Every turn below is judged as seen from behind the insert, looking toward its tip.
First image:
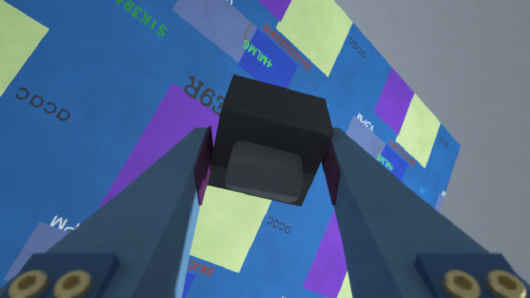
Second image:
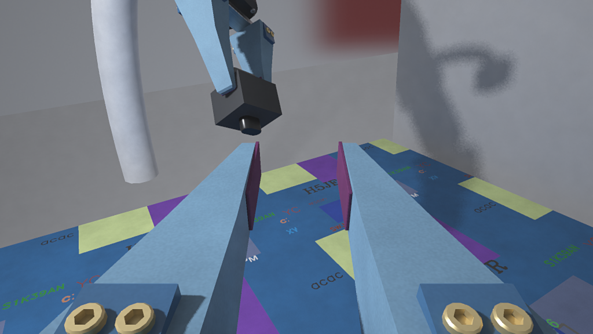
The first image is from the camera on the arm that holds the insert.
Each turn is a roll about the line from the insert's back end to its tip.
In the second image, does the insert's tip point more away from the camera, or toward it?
toward

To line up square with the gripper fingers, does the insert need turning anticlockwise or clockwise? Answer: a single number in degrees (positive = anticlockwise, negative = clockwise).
15

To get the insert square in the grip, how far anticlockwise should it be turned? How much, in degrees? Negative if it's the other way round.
15
